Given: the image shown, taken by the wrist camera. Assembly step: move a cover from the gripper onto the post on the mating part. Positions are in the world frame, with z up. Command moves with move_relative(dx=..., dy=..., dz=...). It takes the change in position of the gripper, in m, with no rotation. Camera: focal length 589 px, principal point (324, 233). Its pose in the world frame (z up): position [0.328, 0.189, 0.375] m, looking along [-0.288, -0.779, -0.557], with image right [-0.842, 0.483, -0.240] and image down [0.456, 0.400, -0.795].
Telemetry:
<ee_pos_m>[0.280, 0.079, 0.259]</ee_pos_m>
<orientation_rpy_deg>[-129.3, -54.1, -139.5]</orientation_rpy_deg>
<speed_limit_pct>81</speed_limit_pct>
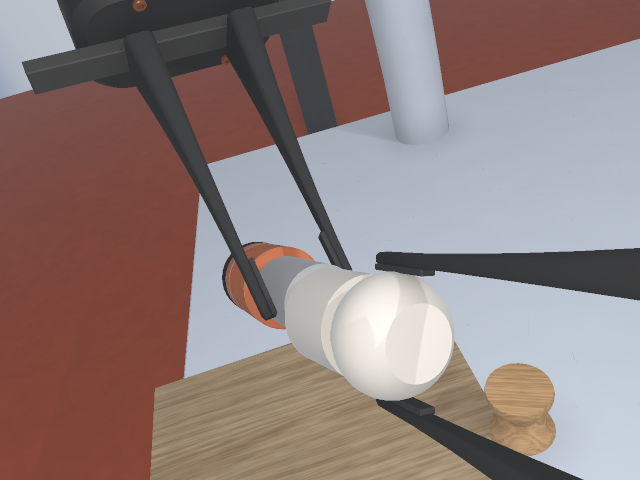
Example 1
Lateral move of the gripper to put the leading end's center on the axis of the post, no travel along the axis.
move_relative(dx=-0.001, dy=-0.001, dz=0.003)
